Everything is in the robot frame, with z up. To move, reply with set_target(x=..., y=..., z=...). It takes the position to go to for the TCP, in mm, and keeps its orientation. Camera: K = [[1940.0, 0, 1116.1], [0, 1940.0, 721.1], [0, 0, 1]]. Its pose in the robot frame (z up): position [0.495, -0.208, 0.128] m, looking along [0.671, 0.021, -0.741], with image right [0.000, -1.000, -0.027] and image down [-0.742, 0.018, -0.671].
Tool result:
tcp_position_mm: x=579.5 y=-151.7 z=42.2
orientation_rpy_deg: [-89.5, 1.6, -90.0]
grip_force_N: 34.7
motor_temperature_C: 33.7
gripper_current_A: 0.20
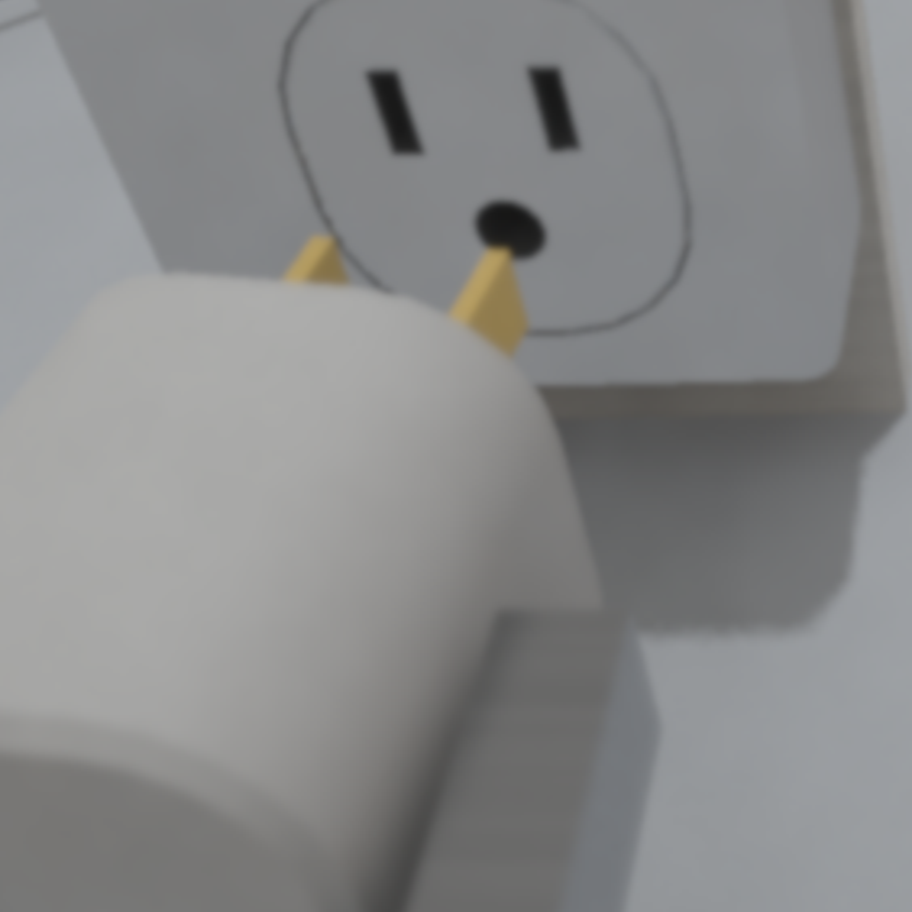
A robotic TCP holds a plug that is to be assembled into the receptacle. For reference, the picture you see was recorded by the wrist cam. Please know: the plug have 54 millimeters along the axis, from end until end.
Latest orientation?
[-89.5, 1.6, -90.0]
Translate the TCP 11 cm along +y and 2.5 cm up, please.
set_target(x=579.5, y=-41.7, z=67.2)
